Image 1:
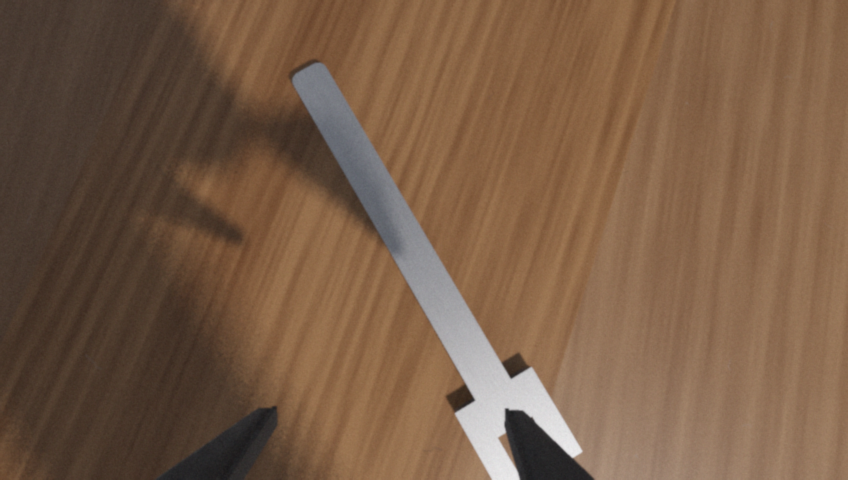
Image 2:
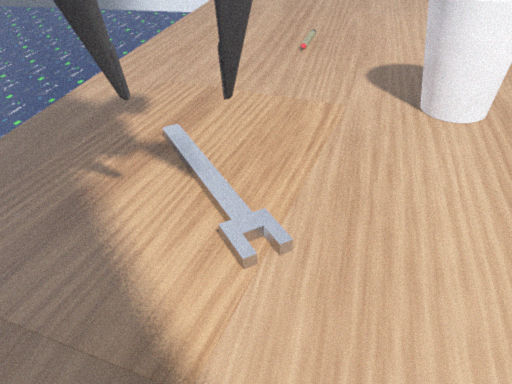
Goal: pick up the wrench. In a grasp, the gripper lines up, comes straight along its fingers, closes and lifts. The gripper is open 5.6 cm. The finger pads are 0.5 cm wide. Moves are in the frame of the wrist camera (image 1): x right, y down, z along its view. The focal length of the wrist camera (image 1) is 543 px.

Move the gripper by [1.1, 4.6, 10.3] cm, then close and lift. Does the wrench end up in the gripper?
No

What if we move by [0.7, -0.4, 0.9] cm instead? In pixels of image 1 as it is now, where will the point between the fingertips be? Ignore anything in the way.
[418, 392]
